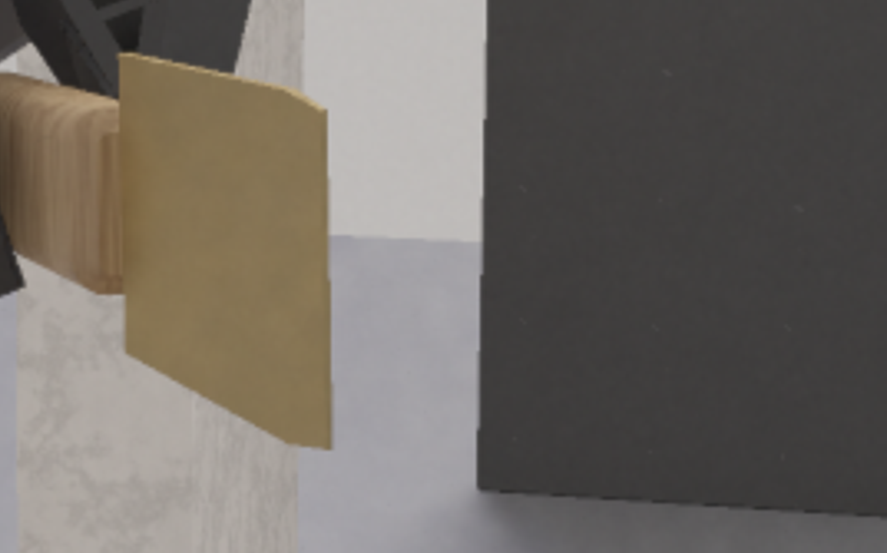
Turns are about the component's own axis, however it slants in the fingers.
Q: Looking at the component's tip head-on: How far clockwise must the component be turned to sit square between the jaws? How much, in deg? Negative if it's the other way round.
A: -19
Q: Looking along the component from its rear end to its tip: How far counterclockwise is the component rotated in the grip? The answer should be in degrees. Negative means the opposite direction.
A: 19
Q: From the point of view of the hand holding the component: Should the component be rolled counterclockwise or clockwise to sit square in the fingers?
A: Clockwise
